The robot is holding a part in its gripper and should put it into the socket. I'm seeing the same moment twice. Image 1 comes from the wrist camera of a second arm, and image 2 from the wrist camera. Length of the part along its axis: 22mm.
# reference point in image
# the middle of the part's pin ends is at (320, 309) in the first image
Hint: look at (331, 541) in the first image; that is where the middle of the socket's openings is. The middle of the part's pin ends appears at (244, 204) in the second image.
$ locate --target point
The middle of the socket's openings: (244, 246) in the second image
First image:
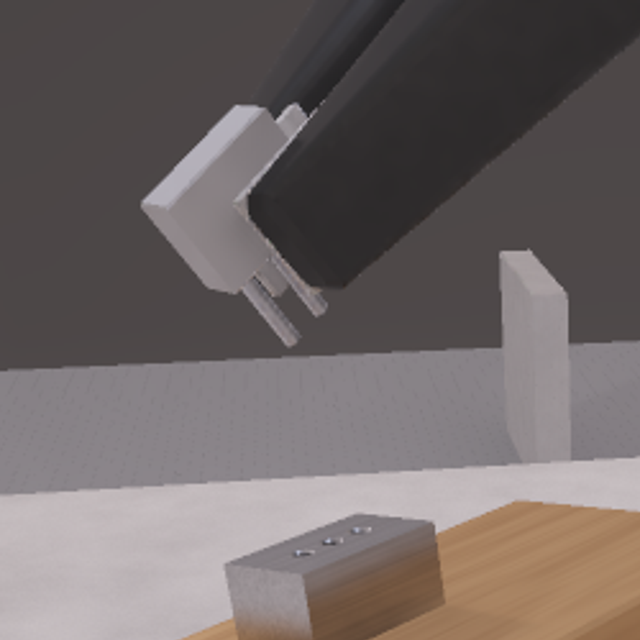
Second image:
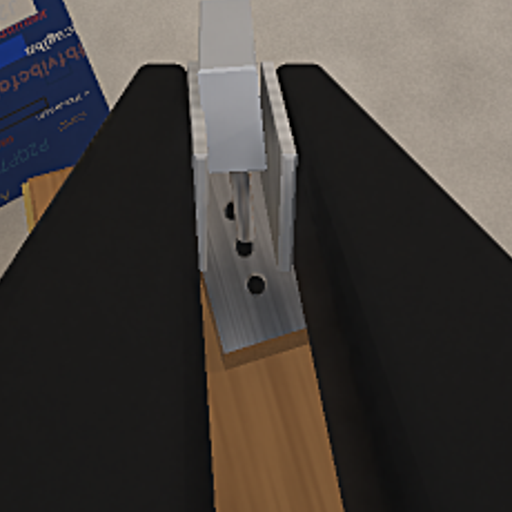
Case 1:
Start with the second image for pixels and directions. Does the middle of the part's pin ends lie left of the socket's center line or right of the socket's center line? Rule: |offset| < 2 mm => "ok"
ok
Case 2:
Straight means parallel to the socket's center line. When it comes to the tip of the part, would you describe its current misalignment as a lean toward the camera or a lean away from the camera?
Toward
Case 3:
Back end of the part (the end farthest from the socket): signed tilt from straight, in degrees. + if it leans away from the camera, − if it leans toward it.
34°
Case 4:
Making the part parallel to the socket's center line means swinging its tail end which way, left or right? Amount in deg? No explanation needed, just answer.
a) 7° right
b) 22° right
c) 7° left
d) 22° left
a
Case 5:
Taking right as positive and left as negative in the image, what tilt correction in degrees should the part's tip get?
-7°
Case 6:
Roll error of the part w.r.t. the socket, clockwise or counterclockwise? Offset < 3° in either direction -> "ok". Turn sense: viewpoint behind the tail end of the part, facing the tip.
clockwise
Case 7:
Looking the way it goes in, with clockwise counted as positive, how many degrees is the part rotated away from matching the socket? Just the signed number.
+15
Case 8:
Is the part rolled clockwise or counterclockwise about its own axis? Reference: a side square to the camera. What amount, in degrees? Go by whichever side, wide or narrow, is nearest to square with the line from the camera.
clockwise, 2°
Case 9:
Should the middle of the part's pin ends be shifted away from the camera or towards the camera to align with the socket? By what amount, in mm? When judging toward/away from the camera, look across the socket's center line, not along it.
away, 3 mm
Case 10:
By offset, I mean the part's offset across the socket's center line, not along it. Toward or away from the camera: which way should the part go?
Away from the camera
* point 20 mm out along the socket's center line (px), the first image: (304, 379)
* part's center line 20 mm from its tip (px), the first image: (214, 171)
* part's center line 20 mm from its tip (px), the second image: (227, 48)
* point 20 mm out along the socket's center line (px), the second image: (246, 197)
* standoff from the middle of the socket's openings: 28 mm
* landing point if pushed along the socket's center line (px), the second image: (241, 272)
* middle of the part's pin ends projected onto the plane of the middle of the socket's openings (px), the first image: (356, 536)
